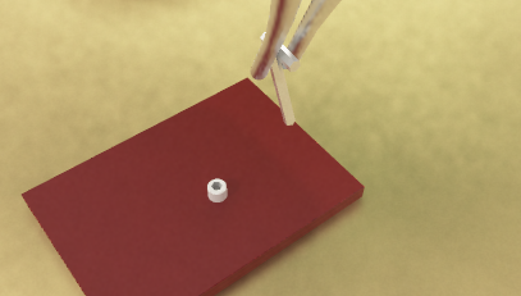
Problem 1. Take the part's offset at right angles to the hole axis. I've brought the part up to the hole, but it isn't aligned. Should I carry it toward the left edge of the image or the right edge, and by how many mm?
The left edge, 24.4 mm
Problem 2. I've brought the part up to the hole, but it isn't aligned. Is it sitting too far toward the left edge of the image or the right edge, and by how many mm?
The right edge, 24.4 mm
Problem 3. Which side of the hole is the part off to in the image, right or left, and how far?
Right, 24.4 mm
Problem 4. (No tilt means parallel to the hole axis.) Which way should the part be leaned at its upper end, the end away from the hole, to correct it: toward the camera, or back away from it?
Back away from it
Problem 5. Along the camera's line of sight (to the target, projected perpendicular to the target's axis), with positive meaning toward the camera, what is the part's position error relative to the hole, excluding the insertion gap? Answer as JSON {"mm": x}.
{"mm": 1.1}
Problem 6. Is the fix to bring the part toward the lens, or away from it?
Away from the lens, 1.1 mm.
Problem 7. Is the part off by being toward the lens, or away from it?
Toward the lens, 1.1 mm.
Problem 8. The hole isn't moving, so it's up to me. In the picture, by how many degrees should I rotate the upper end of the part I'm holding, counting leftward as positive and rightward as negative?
-11°
